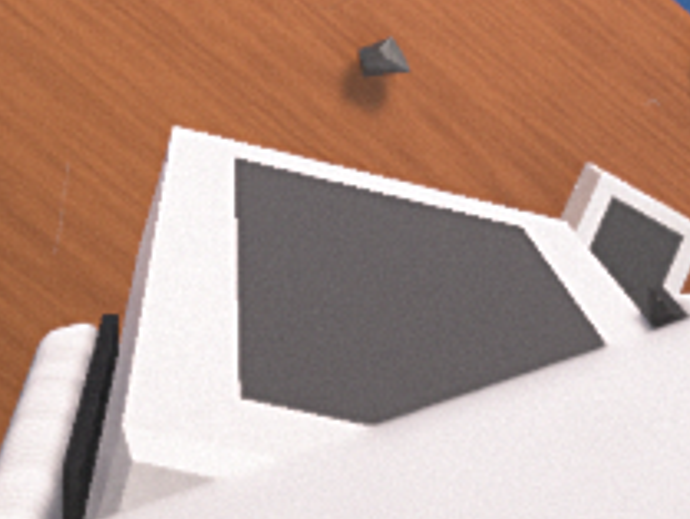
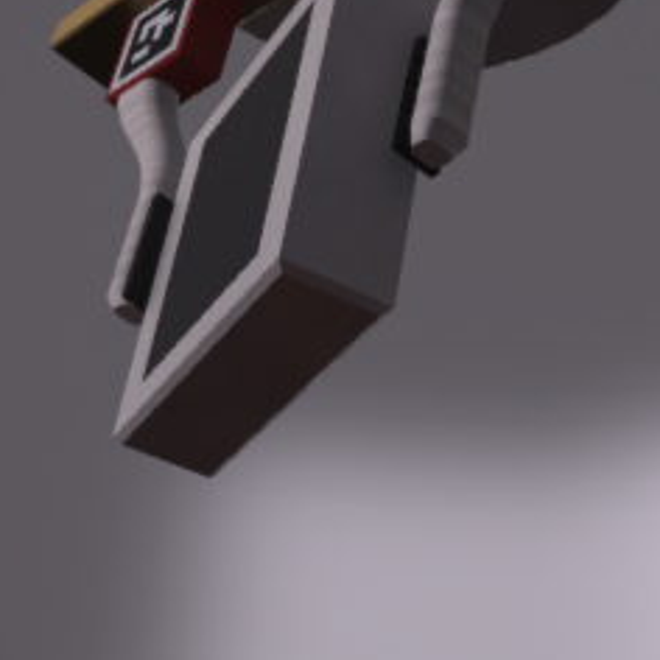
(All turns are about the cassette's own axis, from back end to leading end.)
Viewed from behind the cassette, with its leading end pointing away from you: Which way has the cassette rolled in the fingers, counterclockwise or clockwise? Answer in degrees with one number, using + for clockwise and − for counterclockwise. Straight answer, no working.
15
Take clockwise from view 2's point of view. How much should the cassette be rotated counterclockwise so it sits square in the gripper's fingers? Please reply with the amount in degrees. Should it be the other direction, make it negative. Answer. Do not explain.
-15
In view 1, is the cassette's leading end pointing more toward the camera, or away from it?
away
